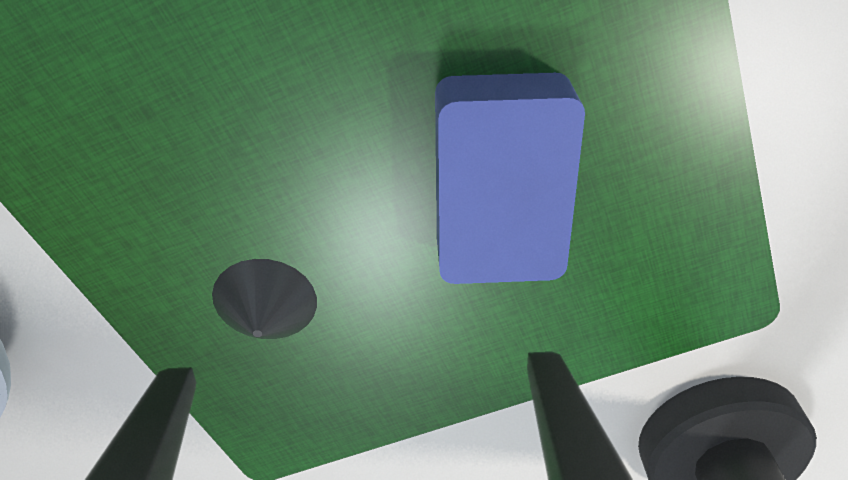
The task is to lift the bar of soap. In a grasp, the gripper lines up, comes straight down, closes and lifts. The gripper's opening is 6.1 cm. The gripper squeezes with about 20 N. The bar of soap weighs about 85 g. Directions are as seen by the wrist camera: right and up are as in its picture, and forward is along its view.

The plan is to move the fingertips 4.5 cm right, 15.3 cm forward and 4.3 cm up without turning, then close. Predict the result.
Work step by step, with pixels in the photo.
Open fingertips: (431, 194) and (584, 188)
Their height above the table: 1.9 cm
Way in: clear.
The fingers overlap it by 0.5 cm from their tips.
Width at the pads: 5.2 cm
Once gripped, the pads press on it head-on.
Weight: about 85 g
Center of mass: (503, 183), 0.0 cm horizontally from the middle of where it's gripped
The pads can hold that.
Answer: It's held firmly, and lifts cleanly.

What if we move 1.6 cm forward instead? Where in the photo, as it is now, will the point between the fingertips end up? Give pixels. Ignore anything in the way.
(368, 354)

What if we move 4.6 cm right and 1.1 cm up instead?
(613, 307)

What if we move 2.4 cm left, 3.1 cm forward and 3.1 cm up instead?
(268, 206)

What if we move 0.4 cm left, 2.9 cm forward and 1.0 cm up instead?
(355, 298)

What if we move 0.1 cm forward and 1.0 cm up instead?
(360, 313)

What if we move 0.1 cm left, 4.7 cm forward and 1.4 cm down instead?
(375, 392)
